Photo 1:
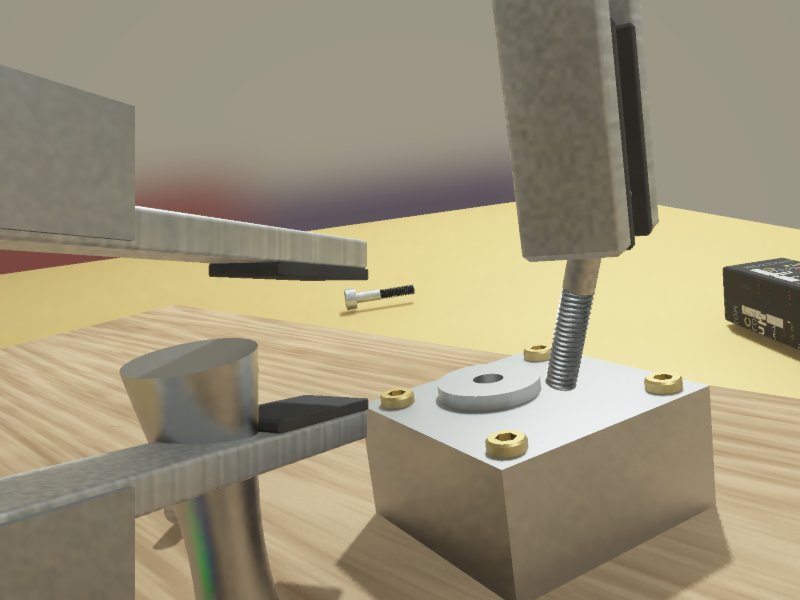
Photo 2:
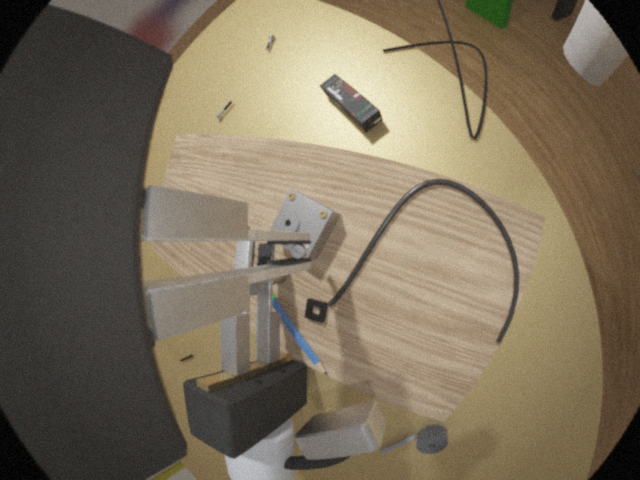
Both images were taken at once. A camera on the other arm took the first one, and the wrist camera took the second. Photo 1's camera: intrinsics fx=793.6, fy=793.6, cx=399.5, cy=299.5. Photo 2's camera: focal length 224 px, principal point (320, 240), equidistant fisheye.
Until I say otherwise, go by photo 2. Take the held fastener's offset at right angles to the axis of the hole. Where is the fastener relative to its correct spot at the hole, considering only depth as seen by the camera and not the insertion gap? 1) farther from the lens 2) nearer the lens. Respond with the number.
2

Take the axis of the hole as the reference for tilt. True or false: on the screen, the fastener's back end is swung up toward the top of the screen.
False

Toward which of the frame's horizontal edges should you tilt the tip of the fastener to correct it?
Toward the bottom edge

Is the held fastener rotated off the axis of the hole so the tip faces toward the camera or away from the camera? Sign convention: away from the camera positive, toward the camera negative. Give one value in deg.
16

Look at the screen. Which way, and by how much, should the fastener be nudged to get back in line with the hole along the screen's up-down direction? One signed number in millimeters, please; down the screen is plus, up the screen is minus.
-19.4 mm

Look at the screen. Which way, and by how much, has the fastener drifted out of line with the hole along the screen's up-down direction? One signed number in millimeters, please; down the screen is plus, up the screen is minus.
+19.4 mm

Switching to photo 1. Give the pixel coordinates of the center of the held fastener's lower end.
(560, 384)

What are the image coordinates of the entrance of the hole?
(488, 378)

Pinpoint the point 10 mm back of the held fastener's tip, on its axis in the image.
(571, 325)

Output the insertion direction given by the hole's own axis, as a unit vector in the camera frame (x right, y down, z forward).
[0.13, 0.97, 0.20]

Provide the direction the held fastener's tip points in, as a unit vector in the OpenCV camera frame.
[-0.10, 0.93, 0.36]

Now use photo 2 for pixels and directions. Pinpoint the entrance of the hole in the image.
(287, 222)

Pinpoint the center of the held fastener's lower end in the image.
(306, 247)

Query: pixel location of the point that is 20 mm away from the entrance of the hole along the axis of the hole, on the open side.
(274, 221)

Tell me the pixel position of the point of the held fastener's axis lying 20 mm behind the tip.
(301, 250)

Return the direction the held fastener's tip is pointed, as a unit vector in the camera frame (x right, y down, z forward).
[0.13, -0.04, 0.99]

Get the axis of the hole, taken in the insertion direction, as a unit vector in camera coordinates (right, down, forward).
[0.40, 0.00, 0.92]

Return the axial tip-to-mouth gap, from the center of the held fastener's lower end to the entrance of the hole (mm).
6.8 mm

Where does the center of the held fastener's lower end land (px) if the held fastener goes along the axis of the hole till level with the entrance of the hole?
(310, 247)

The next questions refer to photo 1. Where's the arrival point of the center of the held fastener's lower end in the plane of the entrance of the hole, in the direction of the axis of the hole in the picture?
(564, 425)

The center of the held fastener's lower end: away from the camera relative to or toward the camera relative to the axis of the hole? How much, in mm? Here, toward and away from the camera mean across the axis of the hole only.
Toward, 27.0 mm

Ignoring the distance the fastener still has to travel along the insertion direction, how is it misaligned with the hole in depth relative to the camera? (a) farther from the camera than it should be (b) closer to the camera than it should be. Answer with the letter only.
b
